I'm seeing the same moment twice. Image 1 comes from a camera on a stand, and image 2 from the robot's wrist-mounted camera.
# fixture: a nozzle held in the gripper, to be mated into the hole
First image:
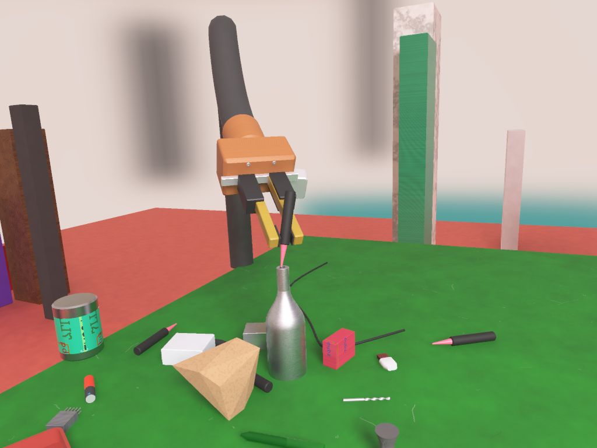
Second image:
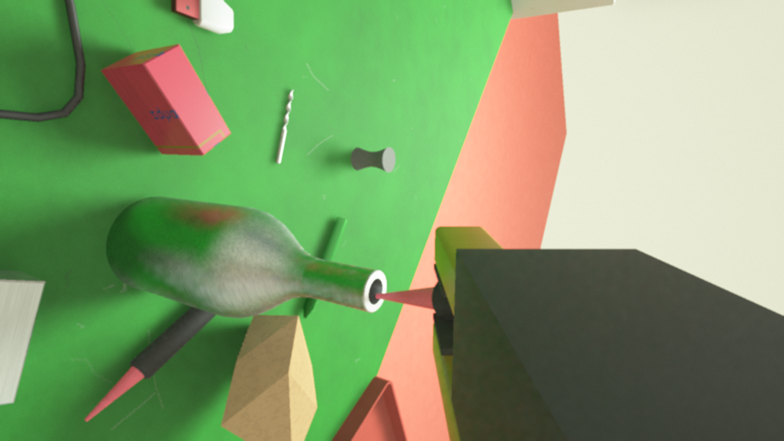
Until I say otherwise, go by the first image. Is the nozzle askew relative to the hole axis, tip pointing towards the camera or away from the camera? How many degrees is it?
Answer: Towards, 11°
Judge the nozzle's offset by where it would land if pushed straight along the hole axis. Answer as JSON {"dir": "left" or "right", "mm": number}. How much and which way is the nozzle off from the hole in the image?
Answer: {"dir": "left", "mm": 1.5}
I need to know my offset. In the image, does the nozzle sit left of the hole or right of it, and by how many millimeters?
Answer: Left of it, 1.5 mm
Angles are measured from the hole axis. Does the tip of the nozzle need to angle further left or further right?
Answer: Further right
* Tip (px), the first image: (281, 267)
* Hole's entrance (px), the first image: (282, 267)
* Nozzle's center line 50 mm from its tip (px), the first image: (286, 222)
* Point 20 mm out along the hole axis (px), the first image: (281, 249)
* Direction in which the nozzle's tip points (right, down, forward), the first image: [-0.12, 0.99, 0.01]
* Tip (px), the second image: (377, 296)
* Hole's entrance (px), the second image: (375, 291)
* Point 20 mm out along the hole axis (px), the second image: (429, 303)
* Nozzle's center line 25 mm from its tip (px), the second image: (439, 298)
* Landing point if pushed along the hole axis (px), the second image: (376, 296)
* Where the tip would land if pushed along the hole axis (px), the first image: (281, 267)
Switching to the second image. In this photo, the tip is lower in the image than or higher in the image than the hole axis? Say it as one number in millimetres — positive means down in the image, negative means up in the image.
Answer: 1.4
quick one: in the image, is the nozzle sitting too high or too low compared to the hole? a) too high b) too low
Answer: b
